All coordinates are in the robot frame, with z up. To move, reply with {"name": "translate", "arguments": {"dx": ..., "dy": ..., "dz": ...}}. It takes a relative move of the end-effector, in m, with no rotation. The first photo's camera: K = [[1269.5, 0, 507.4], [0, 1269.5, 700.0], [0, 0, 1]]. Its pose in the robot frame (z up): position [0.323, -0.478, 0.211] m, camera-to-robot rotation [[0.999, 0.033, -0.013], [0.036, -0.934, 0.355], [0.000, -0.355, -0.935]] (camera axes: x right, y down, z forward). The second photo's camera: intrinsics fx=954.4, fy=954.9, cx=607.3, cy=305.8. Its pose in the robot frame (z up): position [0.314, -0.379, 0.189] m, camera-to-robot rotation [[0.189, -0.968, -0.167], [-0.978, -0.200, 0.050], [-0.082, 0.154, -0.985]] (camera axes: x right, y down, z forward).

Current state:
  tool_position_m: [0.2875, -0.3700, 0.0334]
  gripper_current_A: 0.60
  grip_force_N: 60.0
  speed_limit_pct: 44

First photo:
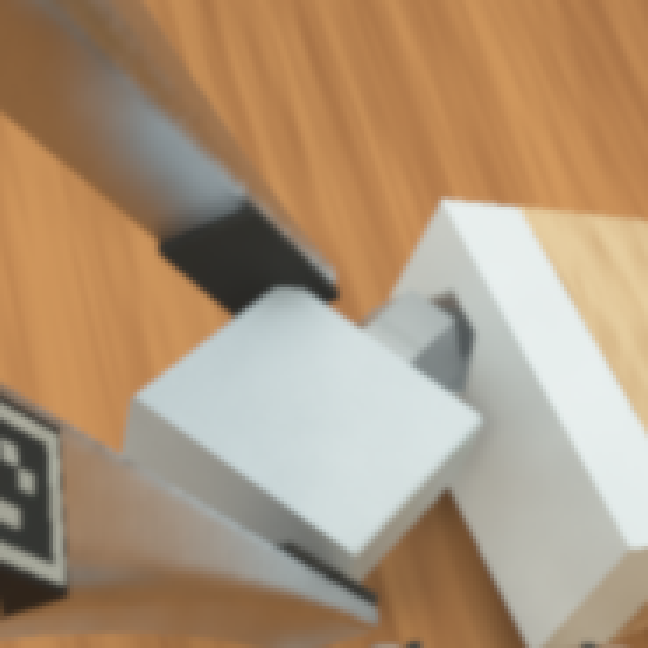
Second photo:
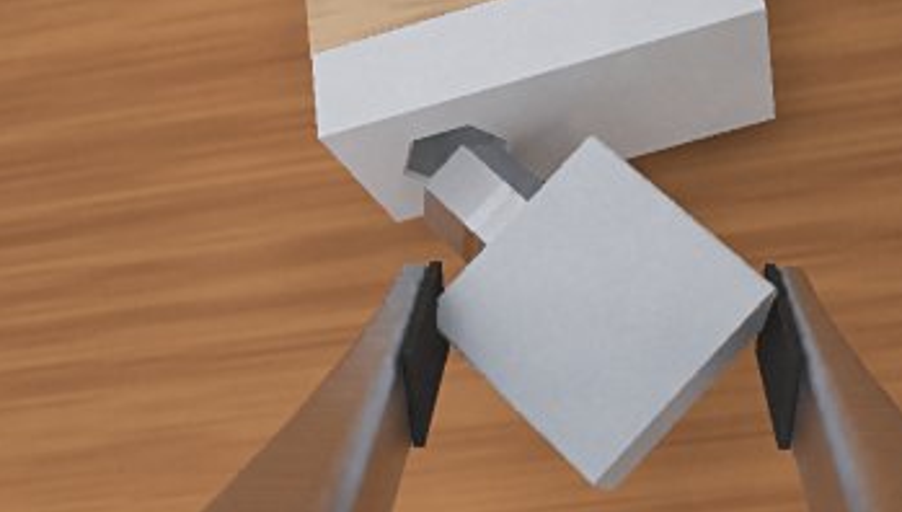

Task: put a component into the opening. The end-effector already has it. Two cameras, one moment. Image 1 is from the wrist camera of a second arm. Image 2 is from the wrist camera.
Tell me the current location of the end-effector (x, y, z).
[0.2875, -0.3700, 0.0334]
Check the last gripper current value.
0.60 A
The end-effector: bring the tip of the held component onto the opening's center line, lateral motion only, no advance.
{"name": "translate", "arguments": {"dx": -0.0015, "dy": -0.0002, "dz": -0.0024}}
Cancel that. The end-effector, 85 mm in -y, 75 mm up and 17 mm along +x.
{"name": "translate", "arguments": {"dx": 0.0170, "dy": -0.0850, "dz": 0.0750}}
